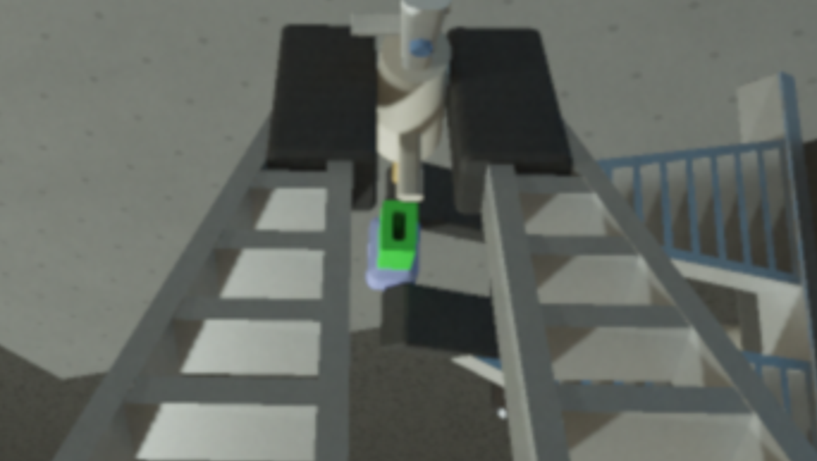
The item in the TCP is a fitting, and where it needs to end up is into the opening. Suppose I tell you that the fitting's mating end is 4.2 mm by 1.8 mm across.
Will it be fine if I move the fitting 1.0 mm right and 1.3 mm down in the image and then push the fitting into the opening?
No. Tilt the fitting's tail end 6° down in the image, pivoting on its tip. Then make that move, and push it straight in.
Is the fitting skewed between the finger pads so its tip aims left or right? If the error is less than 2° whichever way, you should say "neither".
neither
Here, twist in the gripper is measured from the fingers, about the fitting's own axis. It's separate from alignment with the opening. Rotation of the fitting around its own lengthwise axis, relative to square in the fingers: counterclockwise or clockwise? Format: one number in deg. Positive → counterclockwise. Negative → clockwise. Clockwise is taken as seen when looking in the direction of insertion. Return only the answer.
0
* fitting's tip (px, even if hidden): [400, 169]
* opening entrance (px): [399, 225]
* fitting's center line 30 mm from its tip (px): [416, 45]
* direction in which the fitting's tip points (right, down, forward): [0.00, 0.45, 0.89]
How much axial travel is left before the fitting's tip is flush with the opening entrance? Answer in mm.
Unclear from nearly end-on: probably 19 to 34 mm. A look from the side would settle it.
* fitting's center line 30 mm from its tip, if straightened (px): [417, 73]
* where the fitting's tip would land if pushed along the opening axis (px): [391, 217]
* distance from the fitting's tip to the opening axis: 1.7 mm
